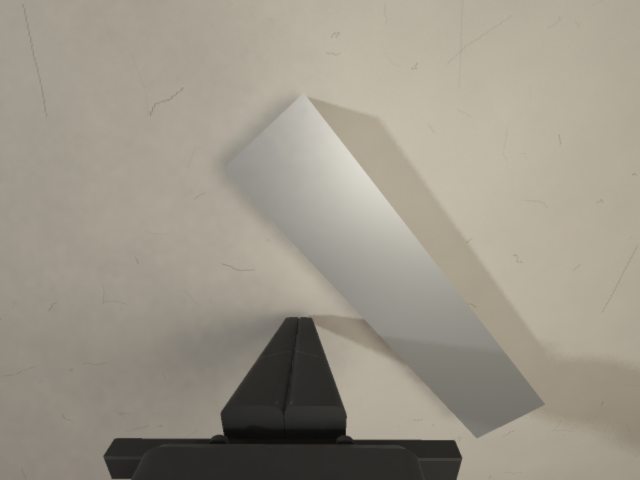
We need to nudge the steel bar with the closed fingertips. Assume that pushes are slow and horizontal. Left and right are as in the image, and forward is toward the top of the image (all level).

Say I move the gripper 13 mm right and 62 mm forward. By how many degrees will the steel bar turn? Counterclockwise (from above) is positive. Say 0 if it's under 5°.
-16

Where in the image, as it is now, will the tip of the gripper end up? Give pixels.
(326, 196)

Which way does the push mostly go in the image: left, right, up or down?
up

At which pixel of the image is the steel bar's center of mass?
(405, 294)
